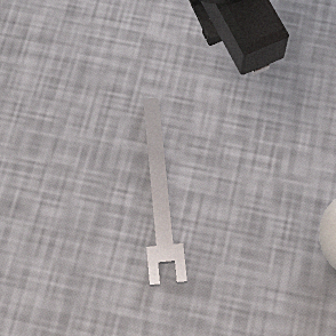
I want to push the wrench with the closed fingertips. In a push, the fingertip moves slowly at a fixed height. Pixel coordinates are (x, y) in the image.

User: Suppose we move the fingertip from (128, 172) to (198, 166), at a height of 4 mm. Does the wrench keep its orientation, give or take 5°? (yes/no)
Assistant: no
